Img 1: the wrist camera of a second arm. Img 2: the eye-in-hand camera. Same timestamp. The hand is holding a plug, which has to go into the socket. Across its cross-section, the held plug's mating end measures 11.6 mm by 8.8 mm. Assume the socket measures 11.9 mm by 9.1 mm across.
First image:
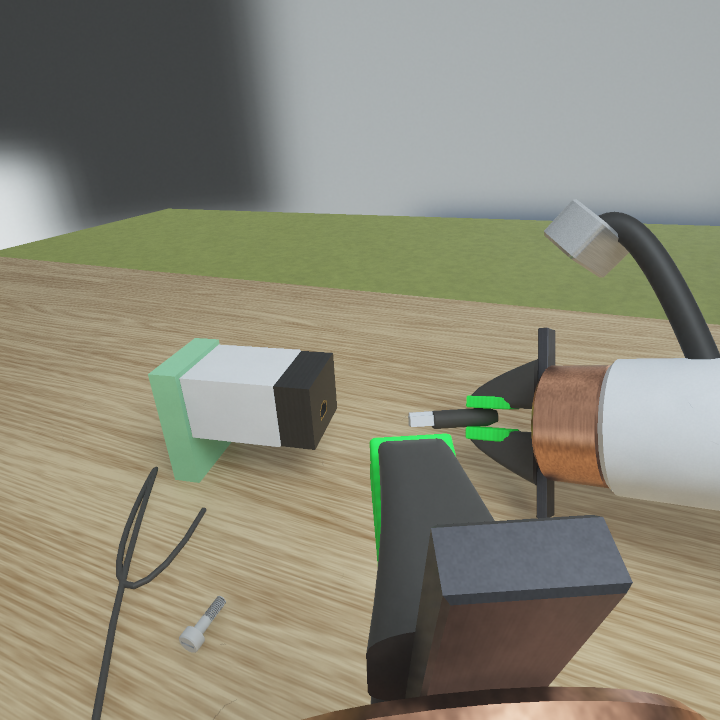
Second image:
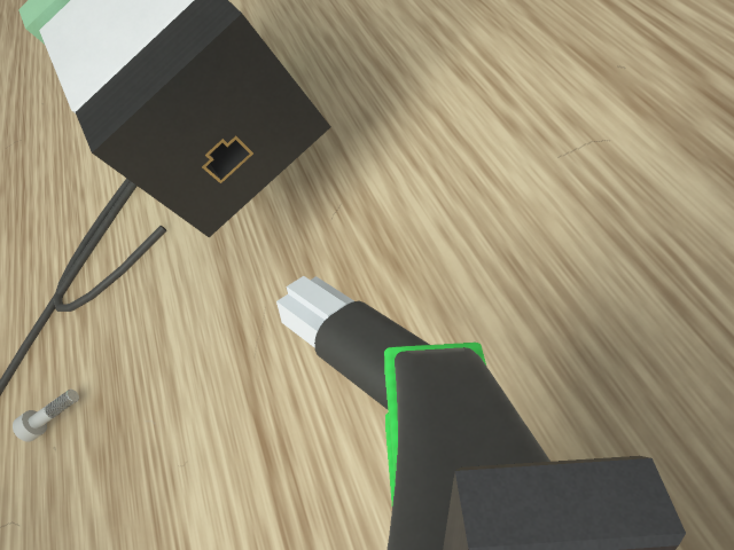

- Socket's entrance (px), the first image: [323, 410]
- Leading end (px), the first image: [409, 421]
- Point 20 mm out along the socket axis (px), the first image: [351, 412]
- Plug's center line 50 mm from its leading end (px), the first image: [486, 416]
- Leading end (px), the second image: [298, 298]
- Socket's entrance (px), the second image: [228, 160]
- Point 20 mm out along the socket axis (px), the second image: [253, 195]
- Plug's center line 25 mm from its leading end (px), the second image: [372, 351]
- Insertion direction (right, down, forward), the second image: [-0.50, -0.61, 0.61]
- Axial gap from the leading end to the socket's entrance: 59.6 mm
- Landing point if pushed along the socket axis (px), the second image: [214, 169]
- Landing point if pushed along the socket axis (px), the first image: [321, 413]
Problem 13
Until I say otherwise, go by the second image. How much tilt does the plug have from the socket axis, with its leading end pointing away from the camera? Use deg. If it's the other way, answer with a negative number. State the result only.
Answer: 3
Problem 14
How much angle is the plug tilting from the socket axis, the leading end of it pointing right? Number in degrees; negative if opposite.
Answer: -16
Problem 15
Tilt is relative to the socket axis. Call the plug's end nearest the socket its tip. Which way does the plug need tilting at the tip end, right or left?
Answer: Right
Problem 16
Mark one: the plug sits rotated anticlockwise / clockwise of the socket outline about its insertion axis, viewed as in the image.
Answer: clockwise
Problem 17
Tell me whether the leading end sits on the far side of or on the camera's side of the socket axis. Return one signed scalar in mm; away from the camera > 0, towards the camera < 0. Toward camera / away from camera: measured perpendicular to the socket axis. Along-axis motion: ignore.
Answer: 0.3
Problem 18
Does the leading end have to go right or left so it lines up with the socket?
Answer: Right
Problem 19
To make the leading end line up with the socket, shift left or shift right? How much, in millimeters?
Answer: Right, 5.0 mm
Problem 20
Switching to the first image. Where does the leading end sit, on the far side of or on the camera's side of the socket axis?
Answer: Camera's side
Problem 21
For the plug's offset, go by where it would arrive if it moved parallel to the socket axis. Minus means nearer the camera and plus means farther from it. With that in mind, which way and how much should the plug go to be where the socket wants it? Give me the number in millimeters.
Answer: +4.6 mm
